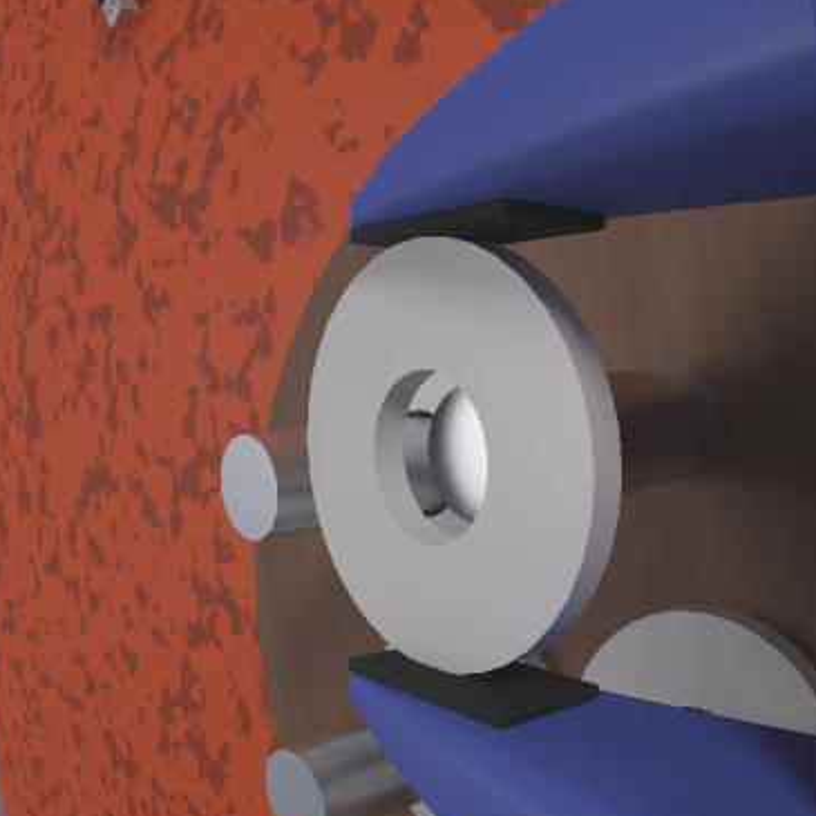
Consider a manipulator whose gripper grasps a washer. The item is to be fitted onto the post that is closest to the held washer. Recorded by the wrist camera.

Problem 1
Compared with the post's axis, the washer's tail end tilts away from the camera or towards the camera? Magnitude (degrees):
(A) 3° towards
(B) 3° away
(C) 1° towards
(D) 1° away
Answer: B
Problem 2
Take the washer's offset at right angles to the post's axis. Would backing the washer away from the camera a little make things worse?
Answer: No
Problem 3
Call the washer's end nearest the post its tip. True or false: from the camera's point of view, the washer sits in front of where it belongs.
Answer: True
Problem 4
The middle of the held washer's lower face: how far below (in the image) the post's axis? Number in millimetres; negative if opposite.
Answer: -0.3
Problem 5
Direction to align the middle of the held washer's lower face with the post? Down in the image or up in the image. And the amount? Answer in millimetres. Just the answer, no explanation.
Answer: Down, 0.3 mm
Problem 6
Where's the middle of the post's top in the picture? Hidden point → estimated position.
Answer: [476, 454]
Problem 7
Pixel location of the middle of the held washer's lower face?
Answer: [456, 454]
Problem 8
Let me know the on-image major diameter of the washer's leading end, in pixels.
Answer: 428 px
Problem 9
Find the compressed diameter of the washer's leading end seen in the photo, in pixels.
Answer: 283 px
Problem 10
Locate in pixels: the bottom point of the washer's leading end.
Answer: [481, 664]
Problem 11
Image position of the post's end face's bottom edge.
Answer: [486, 525]
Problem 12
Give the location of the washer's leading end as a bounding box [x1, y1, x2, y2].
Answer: [335, 239, 623, 664]
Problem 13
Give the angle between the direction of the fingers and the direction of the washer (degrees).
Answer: 90°
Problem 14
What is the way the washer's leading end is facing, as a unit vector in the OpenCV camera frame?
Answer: [0.83, -0.05, 0.56]
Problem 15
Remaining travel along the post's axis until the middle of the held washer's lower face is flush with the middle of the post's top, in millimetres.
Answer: 4.1 mm
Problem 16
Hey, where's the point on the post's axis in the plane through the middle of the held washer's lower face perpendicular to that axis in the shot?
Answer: [451, 457]
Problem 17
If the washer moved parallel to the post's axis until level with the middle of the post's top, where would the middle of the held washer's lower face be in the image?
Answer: [481, 450]
